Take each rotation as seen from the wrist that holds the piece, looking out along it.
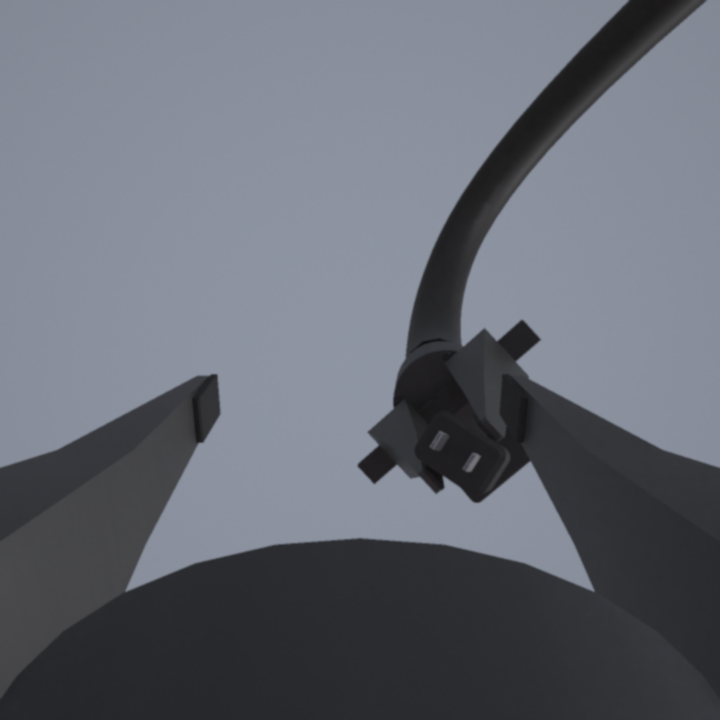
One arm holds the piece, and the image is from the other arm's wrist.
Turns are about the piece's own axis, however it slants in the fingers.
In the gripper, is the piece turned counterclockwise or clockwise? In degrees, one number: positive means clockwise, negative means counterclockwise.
17
